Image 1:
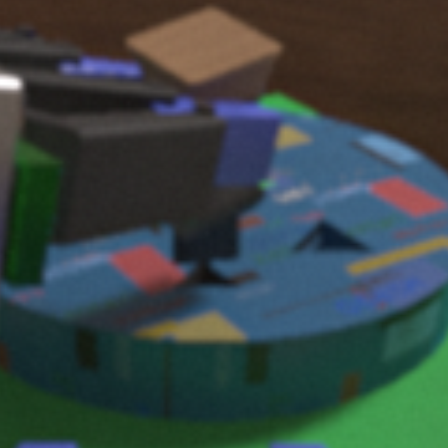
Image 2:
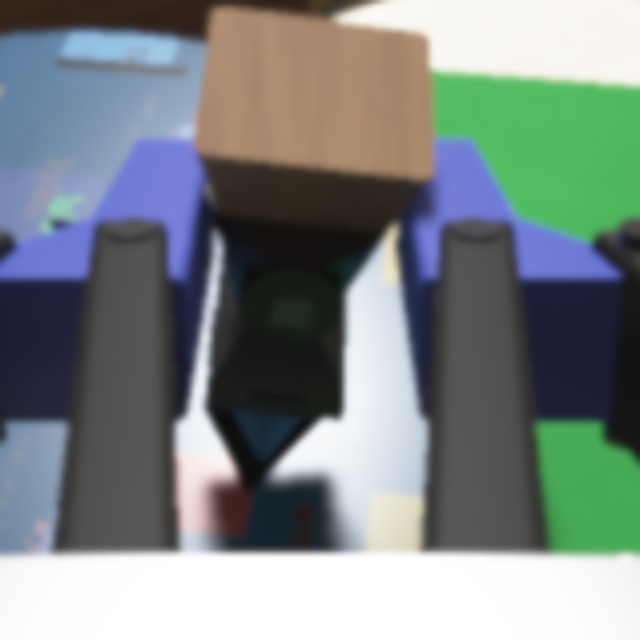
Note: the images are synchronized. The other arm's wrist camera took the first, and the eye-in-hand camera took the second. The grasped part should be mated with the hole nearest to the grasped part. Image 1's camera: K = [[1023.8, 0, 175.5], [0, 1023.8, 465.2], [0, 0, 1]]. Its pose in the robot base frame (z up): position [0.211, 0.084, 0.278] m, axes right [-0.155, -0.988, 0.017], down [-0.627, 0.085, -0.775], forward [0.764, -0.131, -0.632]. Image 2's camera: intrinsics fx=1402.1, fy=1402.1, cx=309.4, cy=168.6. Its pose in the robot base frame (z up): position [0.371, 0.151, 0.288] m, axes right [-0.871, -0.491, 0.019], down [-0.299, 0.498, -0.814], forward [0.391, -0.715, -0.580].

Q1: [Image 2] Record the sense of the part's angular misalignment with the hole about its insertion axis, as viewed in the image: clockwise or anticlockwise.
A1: anticlockwise
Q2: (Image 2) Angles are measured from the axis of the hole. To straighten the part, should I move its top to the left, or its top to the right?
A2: Top to the left
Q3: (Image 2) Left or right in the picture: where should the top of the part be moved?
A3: Left
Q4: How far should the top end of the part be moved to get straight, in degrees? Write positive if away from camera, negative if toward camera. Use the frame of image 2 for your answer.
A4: +8°
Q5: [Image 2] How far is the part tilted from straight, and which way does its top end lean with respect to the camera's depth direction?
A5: 8 degrees, top end toward the camera
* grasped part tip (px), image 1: [203, 251]
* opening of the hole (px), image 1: [205, 277]
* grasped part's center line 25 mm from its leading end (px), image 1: [203, 162]
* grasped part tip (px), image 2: [267, 403]
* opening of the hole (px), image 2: [258, 438]
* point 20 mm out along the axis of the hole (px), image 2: [257, 325]
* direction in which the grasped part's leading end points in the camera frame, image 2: [-0.12, 0.73, 0.68]
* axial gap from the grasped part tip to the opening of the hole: 8.3 mm
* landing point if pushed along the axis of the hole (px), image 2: [267, 448]
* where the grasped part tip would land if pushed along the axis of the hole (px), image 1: [202, 281]
